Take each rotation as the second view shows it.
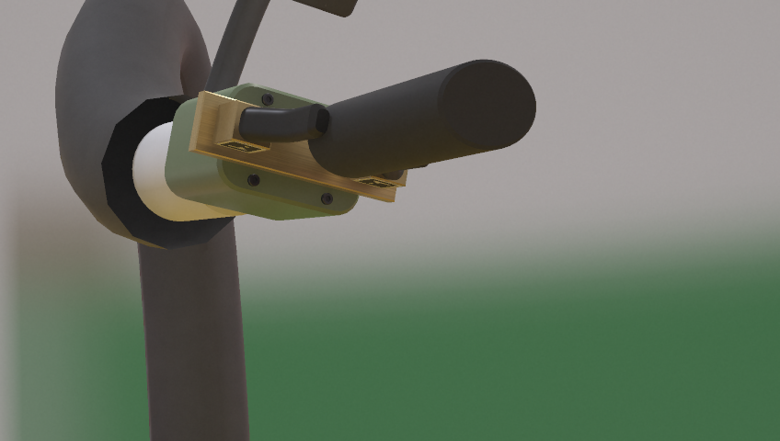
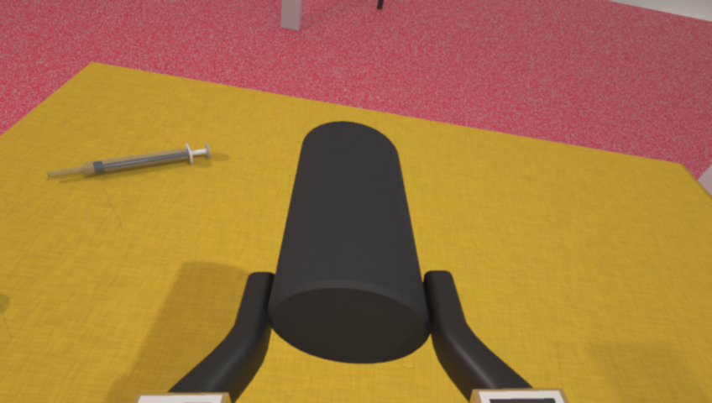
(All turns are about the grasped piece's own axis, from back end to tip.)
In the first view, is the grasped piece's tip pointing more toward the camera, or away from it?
toward
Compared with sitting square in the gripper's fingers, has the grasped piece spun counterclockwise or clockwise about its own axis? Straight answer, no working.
clockwise
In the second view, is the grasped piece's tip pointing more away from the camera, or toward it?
away
